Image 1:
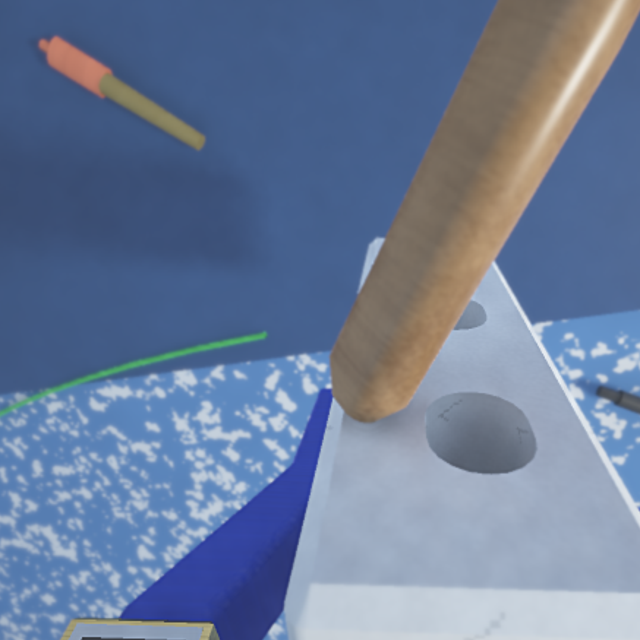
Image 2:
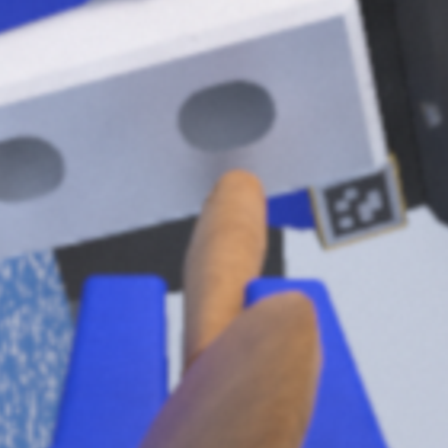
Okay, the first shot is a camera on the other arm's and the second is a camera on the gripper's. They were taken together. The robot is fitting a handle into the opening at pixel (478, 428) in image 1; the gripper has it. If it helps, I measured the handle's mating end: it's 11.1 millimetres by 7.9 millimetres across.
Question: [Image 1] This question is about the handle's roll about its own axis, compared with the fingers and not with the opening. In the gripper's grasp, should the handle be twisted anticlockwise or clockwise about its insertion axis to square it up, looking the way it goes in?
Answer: Anticlockwise
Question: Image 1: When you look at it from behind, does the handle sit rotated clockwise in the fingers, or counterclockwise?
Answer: clockwise
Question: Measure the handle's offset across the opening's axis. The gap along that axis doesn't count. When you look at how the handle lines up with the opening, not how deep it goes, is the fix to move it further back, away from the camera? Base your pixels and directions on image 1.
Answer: No
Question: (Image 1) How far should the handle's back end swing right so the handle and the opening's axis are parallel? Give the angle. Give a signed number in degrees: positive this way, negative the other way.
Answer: -25
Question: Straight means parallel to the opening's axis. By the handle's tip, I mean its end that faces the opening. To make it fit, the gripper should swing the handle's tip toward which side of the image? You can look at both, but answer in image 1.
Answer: Right
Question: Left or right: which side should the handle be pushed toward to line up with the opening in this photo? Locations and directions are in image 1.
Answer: right
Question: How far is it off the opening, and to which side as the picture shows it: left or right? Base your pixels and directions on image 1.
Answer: 14.2 mm to the left
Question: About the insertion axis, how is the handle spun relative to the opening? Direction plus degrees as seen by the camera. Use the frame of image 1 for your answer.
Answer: CCW 42°
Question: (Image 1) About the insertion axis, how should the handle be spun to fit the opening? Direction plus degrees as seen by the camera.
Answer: CW 42°
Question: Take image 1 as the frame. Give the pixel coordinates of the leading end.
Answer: (355, 403)
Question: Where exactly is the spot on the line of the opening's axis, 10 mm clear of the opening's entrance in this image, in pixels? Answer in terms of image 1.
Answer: (487, 349)
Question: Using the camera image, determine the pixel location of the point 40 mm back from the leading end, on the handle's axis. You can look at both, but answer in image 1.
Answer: (551, 34)
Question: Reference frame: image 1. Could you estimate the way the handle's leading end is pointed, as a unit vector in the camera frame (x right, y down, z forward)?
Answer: [-0.43, 0.80, 0.43]
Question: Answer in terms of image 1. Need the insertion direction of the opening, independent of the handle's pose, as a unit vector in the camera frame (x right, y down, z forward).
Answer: [0.00, 0.89, 0.46]
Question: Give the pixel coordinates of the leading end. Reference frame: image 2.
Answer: (233, 199)
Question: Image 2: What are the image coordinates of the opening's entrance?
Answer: (226, 117)
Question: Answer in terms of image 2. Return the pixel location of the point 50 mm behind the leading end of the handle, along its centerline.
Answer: (221, 278)
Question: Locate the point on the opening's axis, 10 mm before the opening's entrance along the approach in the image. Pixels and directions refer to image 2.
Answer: (231, 151)
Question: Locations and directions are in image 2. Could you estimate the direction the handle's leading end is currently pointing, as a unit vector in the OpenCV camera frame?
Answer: [0.16, -0.17, 0.97]
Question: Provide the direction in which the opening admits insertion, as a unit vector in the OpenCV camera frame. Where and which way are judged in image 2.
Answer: [0.03, -0.56, 0.83]
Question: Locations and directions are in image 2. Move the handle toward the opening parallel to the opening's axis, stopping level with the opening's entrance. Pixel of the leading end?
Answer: (233, 193)
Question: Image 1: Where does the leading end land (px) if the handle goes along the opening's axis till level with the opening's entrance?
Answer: (355, 413)
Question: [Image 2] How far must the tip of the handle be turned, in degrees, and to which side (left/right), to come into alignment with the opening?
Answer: 3 degrees, left
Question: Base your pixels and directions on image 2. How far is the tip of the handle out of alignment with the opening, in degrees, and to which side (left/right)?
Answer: 3 degrees, right
